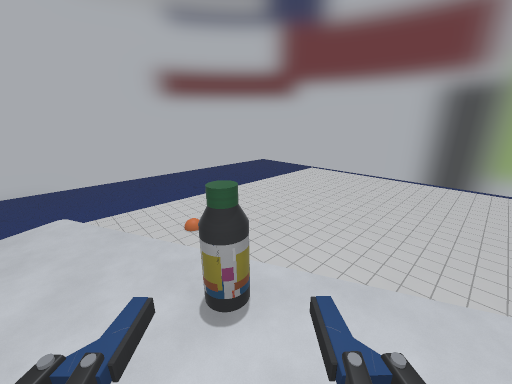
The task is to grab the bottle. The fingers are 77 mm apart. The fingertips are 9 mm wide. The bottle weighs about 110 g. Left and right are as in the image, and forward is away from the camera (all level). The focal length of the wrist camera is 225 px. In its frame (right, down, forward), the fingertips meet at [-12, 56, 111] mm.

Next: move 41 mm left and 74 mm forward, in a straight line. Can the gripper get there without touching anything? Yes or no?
Yes

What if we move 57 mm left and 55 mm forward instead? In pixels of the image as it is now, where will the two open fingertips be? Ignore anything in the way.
[109, 246] and [214, 245]

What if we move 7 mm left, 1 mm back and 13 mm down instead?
[143, 327] and [294, 326]

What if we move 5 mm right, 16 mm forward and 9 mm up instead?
[174, 269] and [313, 268]

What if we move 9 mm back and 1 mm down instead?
[146, 321] and [314, 320]
